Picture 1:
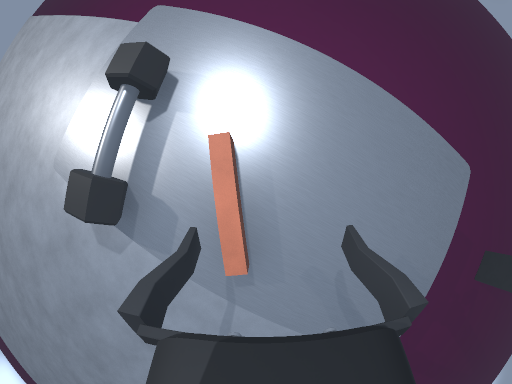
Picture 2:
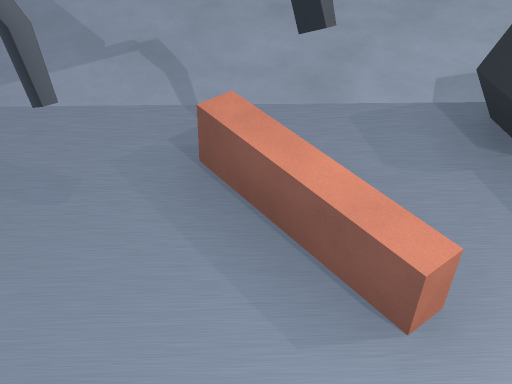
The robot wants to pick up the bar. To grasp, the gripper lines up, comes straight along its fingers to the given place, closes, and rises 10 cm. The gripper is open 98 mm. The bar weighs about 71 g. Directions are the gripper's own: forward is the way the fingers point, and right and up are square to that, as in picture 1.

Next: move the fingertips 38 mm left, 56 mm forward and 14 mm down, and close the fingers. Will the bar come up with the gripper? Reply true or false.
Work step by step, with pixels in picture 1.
Open fingertips: [177, 210] and [281, 210]
Their height above the table: 20 mm
Way in: clear.
The fingers overlap it by 19 mm from their tips.
Width at the pads: 21 mm
Once gripped, the pads press on it head-on.
Weight: about 71 g
Center of mass: [229, 204]
The pads can hold that.
Answer: true

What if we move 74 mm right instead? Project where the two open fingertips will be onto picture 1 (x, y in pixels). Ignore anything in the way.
[310, 238] and [423, 228]

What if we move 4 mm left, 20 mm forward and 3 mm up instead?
[199, 217] and [331, 216]
